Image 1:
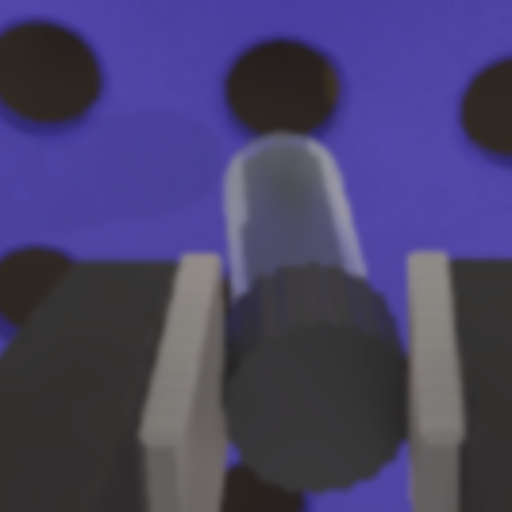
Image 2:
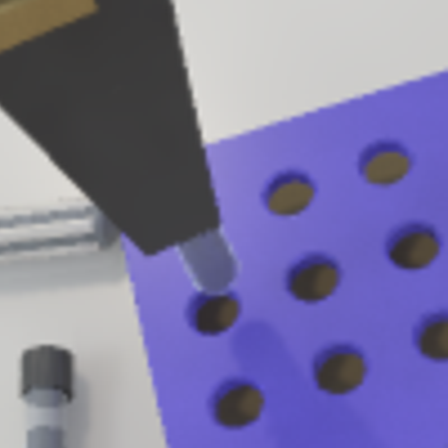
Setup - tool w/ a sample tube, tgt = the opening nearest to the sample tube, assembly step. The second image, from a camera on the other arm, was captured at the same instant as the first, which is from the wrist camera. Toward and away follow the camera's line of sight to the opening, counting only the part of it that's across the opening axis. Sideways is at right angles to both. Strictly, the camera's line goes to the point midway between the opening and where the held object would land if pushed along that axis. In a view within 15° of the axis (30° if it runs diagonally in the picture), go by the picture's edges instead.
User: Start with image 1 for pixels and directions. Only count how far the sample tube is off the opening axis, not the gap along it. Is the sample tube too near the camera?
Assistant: No

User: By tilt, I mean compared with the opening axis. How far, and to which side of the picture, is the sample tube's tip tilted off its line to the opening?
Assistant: 3° to the left
